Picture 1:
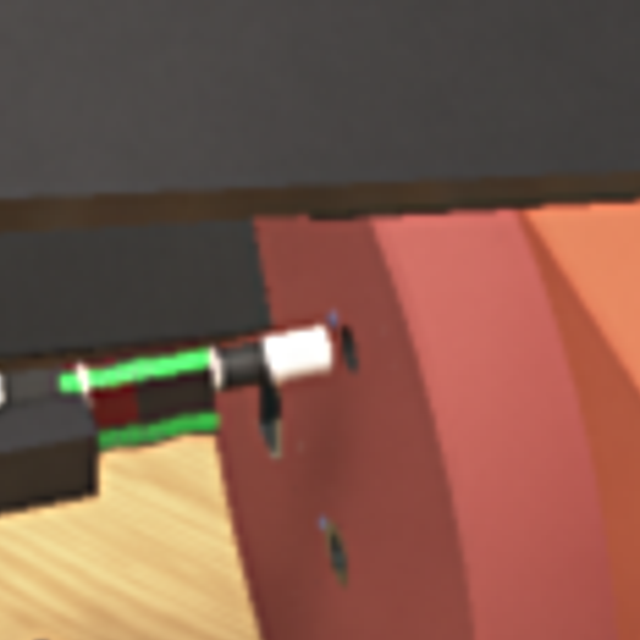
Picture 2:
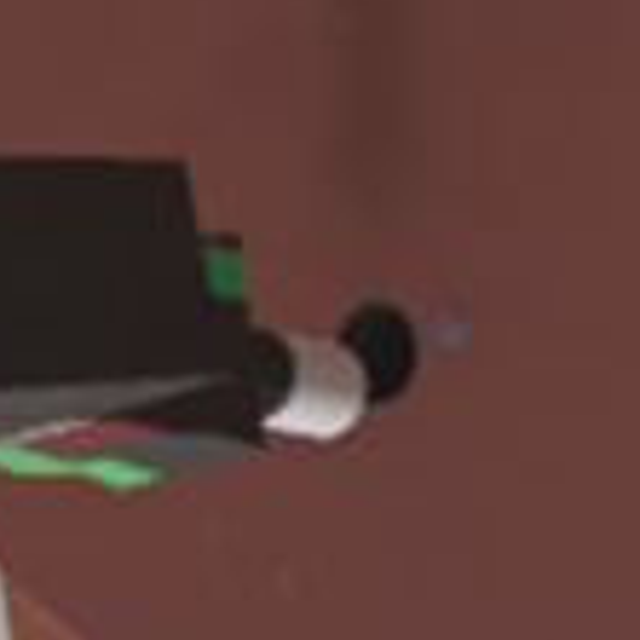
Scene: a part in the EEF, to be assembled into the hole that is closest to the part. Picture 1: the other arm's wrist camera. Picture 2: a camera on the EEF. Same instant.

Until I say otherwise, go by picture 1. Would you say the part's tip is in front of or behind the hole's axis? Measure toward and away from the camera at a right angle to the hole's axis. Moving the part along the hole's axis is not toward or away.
In front
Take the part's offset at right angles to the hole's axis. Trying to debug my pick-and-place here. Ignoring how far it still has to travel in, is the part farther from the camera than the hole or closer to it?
Closer
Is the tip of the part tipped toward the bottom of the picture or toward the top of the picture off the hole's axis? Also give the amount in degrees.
Down, 1°
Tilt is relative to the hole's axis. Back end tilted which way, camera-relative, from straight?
Away from the camera.
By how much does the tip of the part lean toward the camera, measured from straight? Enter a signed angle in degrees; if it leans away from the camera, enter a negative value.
8°
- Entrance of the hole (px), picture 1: (349, 349)
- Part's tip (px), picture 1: (326, 349)
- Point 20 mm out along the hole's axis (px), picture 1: (206, 378)
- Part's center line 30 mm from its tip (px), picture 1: (103, 392)
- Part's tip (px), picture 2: (328, 389)
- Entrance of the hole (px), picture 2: (375, 352)
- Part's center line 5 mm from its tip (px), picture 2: (284, 381)
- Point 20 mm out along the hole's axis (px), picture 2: (169, 352)
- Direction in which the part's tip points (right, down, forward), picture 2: [0.65, 0.11, 0.75]
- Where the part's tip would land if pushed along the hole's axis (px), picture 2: (365, 389)
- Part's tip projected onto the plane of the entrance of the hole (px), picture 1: (353, 344)
